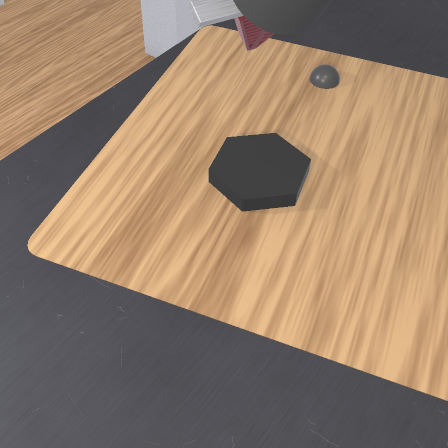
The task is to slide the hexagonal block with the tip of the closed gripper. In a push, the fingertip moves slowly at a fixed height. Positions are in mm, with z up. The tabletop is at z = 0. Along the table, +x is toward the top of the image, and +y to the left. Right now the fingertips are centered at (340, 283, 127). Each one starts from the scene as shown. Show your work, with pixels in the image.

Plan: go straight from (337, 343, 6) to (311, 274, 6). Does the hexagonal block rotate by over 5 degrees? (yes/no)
Center of mass: (259, 170)
Path: (166, 173) to (251, 197)
Looking along the push, its line passes 31 mm right of the center of mass.
Pushing on the right turns it counterclockwise.
Answer: yes

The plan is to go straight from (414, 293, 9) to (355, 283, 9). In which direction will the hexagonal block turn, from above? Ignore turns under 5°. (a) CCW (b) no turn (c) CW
Center of mass: (259, 170)
Path: (227, 113) to (239, 157)
Looking along the push, its line passes 14 mm right of the center of mass.
Pushing on the right turns it counterclockwise.
Answer: a

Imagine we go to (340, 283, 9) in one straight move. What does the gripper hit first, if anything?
Path of the gripper's tip: (247, 40) to (239, 169)
Height above the table: 127 mm to 9 mm
After 110 mm, a finger hits the hexagonal block at (241, 171).
Answer: The hexagonal block

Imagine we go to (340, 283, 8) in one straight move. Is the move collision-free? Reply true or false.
Path of the gripper's tip: (247, 40) to (239, 170)
Height above the table: 127 mm to 8 mm
After 110 mm, a finger hits the hexagonal block at (241, 171).
Answer: false

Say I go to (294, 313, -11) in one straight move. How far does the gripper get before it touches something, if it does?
Path of the gripper's tip: (247, 40) to (202, 226)
Height above the table: 127 mm to -11 mm
After 133 mm, a finger hits the table at (207, 219).
Answer: About 133 mm

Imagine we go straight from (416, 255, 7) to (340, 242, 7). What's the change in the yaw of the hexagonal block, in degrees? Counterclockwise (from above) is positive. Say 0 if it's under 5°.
Center of mass: (259, 170)
Path: (268, 115) to (288, 172)
Looking along the push, its line passes 23 mm left of the center of mass.
Pushing on the left turns it clockwise.
Answer: -44
